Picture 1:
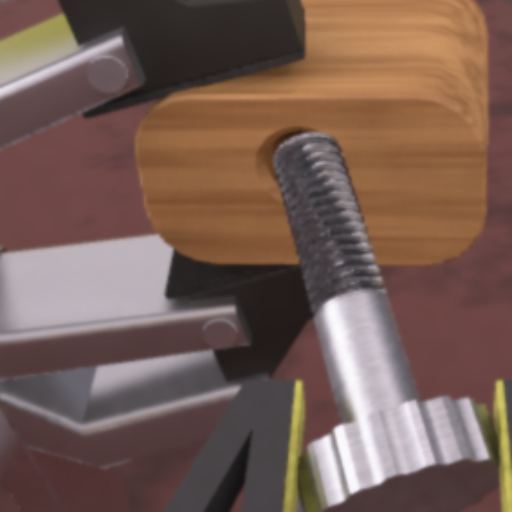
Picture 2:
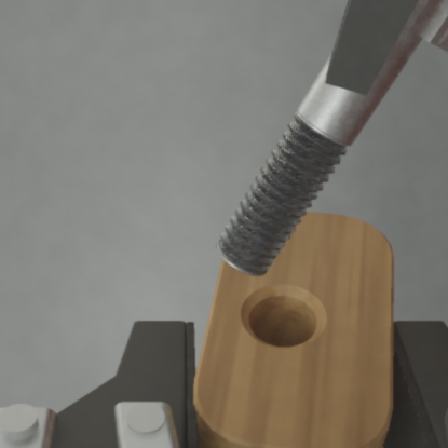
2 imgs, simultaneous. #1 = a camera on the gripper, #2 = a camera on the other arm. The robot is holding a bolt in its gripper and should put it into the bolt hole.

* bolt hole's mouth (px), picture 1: (301, 168)
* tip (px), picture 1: (306, 152)
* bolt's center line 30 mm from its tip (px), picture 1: (378, 403)
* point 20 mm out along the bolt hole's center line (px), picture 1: (268, 267)
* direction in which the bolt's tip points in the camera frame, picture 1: [-0.28, -0.75, 0.60]
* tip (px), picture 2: (240, 259)
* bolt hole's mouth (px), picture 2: (283, 315)
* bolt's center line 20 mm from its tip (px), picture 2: (324, 127)
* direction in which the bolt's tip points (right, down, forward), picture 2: [-0.46, 0.75, 0.47]
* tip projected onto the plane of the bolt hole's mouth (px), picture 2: (238, 296)
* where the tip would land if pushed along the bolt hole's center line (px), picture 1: (316, 121)
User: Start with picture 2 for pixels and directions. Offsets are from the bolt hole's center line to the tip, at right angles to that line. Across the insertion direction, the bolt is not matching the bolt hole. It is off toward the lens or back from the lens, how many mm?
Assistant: Back from the lens, 2.8 mm.
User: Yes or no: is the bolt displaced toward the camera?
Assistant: No
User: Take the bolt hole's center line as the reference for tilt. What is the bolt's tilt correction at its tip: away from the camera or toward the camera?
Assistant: The tip needs 20.0° away from the camera.
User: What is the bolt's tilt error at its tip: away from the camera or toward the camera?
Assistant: The tip is off by 20.0° toward the camera.
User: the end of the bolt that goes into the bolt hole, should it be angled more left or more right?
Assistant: right
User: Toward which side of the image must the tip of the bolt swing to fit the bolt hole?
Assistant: Right
